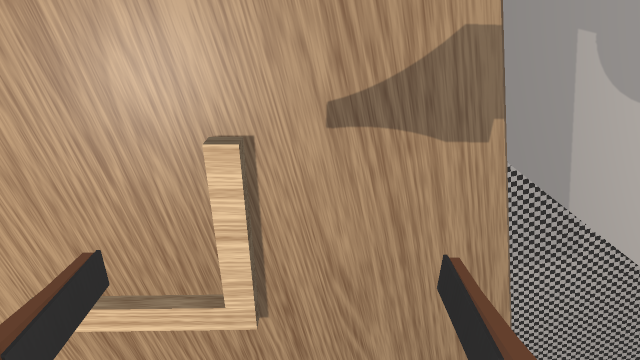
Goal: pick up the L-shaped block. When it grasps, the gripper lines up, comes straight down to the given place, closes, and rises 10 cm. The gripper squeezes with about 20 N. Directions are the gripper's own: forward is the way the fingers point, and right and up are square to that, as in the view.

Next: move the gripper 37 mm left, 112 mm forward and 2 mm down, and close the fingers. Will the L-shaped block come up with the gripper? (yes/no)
yes

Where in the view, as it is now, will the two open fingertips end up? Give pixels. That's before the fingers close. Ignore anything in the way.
(142, 141) and (311, 145)

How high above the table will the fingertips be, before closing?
8 mm
